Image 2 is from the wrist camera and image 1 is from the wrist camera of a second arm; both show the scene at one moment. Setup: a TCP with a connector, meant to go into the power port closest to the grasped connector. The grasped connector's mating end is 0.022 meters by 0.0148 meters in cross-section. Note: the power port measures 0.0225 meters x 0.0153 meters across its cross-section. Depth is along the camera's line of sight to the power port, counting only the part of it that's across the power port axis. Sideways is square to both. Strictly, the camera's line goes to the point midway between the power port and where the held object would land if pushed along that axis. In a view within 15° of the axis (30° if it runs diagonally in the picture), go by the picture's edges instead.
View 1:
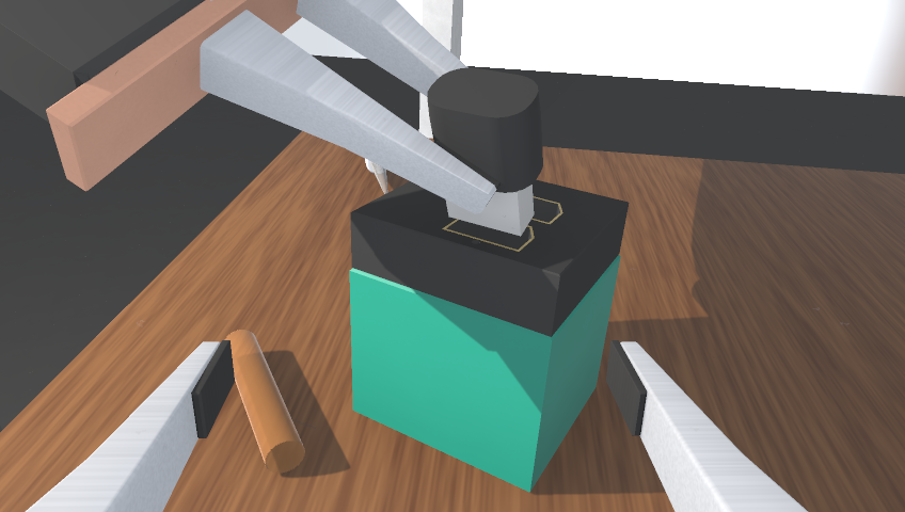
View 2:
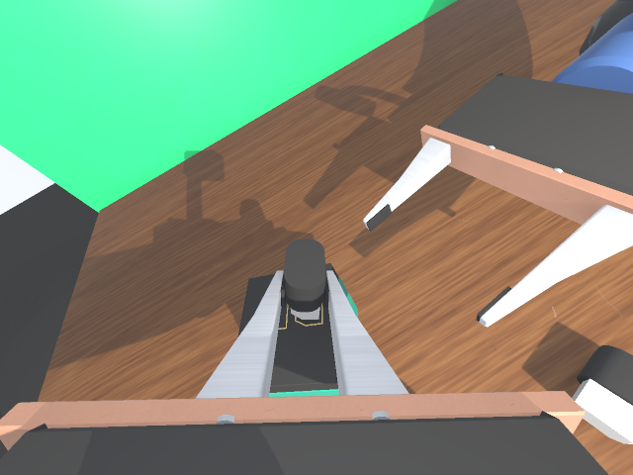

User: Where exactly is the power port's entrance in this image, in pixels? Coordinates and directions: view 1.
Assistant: (493,229)

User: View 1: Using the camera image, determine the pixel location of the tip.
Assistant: (495,209)

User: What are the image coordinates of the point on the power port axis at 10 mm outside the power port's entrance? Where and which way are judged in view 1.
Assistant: (496,196)

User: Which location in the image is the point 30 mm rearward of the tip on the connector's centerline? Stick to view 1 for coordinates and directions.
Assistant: (485,120)

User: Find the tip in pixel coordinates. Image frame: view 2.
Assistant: (304,300)

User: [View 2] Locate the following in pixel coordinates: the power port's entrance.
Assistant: (308,305)

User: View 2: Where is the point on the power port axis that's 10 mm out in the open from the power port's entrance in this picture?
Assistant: (302,297)

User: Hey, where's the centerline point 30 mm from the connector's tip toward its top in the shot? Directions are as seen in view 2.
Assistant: (305,272)

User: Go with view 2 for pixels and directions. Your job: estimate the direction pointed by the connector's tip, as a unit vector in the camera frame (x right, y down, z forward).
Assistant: [-0.04, 0.63, 0.77]

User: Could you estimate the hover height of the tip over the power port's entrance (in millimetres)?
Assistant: 6.3 mm

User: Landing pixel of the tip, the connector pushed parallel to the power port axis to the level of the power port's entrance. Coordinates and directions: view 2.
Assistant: (308,304)

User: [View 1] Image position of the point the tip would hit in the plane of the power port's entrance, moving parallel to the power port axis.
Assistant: (493,229)

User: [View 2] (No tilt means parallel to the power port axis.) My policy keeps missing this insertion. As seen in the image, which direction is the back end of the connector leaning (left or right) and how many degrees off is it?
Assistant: Right, 17 degrees

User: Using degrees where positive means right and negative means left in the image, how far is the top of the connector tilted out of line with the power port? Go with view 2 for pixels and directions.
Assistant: 17°

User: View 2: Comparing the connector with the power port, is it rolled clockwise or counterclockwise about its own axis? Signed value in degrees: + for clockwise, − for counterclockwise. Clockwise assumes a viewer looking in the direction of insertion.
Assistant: -1
